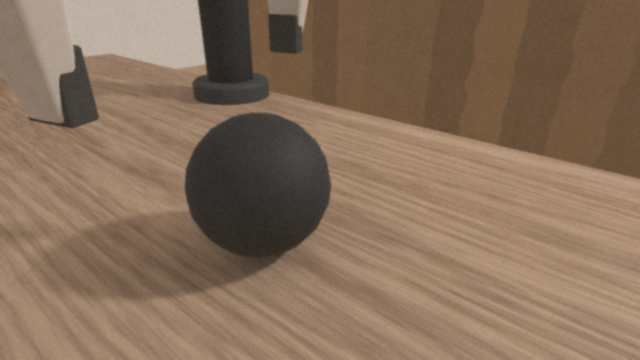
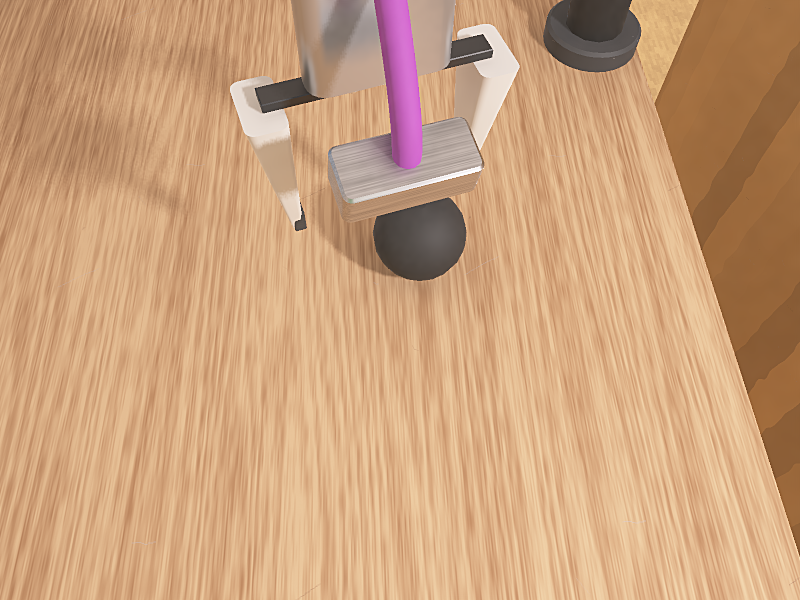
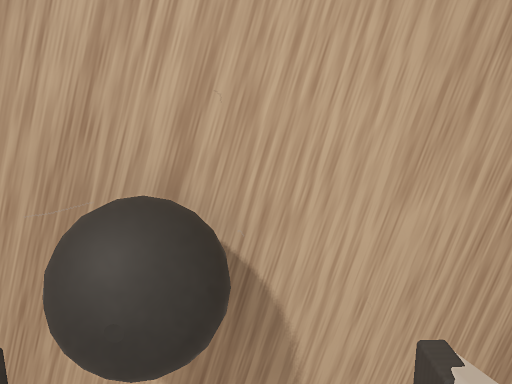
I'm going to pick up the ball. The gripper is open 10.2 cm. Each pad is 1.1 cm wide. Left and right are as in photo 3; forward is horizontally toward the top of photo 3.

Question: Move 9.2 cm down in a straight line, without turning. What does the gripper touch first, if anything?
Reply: The ball
